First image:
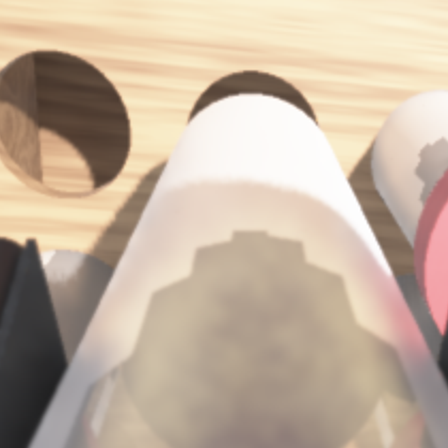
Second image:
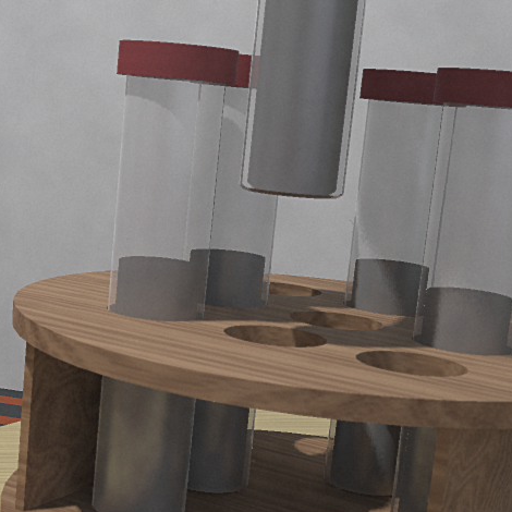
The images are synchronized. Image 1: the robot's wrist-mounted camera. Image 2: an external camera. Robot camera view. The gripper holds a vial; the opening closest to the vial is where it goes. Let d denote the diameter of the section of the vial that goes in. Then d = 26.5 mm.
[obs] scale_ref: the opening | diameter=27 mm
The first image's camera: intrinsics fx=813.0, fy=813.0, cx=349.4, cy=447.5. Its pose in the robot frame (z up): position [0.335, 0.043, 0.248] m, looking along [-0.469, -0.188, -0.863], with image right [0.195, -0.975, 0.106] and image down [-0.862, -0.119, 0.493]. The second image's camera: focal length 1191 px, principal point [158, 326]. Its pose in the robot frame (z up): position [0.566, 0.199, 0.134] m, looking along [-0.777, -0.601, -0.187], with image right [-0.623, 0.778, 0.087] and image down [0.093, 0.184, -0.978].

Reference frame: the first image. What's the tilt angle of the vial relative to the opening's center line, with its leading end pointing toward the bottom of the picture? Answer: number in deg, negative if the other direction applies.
0

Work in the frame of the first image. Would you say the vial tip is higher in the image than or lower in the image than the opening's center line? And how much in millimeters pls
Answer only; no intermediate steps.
0 mm
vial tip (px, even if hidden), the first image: [254, 183]
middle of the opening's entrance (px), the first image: [254, 144]
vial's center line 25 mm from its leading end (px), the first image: [255, 222]
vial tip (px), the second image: [290, 193]
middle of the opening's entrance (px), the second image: [275, 335]
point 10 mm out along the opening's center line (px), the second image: [279, 297]
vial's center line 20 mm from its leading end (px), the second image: [299, 113]
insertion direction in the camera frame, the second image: [-0.09, 0.98, 0.19]
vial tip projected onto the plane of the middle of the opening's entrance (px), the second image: [275, 335]
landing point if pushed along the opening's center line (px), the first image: [253, 144]
